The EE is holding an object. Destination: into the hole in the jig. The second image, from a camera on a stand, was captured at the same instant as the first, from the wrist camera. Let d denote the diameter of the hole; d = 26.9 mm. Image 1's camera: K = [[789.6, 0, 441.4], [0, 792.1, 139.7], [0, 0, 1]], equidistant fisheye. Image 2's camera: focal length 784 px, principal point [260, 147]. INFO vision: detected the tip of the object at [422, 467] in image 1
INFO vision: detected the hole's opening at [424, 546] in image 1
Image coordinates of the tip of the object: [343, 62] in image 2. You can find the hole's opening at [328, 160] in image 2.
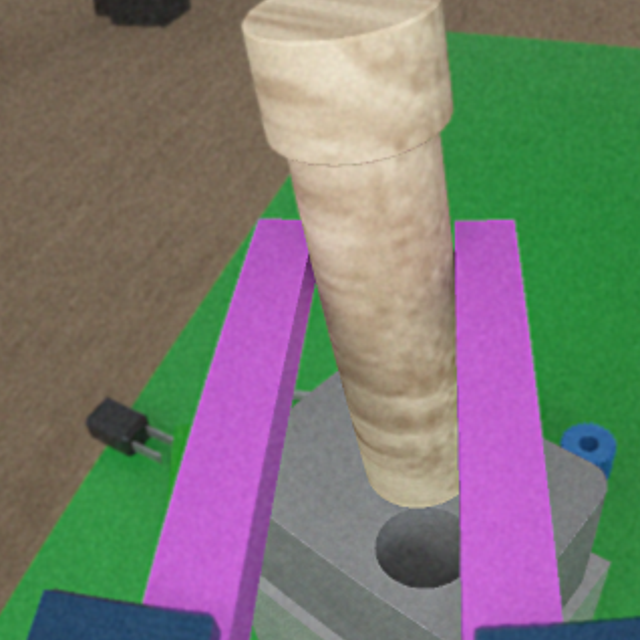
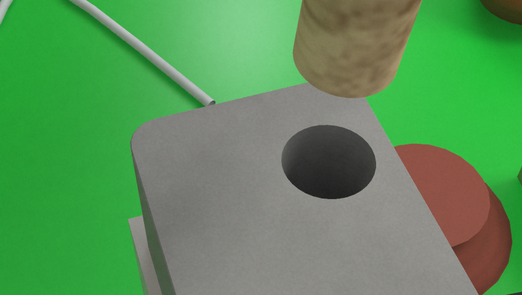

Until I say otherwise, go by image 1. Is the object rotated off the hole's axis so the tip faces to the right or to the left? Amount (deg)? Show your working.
Tip at [422, 467]
50 mm back along its center line: [392, 309]
If it were straight, that would be at [417, 309]
The difference has a component of 25.8 px to the left
At about 5.2 px/mm, that's 25.8 / 5.2 = 5.0 mm
Its back end leans asin(5.0 / 50) = 6° that way, so its tip points to the right
=> 6 degrees right

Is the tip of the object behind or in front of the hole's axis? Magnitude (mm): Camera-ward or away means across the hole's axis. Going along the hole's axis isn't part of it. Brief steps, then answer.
Image 1: tip at [422, 467], hole at [424, 546]
Image 2: tip at [343, 62], hole at [328, 160]
Let g be the gap along the axis, d the offset away from image 1's camera, and s the offset to the right in image 1
s ≈ -0.1 mm
In image 1 it looks 18.8 mm out along the axis: 0.53 g + 0.85 d = 18.8
In image 2 it looks 24.5 mm out along the axis: 0.63 g - 0.72 d + 0.3 s = 24.5
Solving: g = 37.5 mm, d = -1.3 mm
=> 1.3 mm in front
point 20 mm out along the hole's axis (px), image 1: [423, 505]
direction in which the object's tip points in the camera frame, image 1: [0.10, 0.87, 0.48]
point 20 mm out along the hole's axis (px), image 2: [334, 113]
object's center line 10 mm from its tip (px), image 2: [351, 34]
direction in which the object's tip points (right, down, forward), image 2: [-0.10, 0.59, 0.80]
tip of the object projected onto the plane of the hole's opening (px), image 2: [331, 157]
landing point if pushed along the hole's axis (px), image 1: [424, 550]

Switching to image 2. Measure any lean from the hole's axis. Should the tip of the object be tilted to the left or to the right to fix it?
The tip should be tilted to the right.

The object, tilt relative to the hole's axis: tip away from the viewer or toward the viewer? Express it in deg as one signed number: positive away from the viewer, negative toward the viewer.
+2

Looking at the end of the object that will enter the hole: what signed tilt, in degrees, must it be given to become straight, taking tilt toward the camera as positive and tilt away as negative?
2°
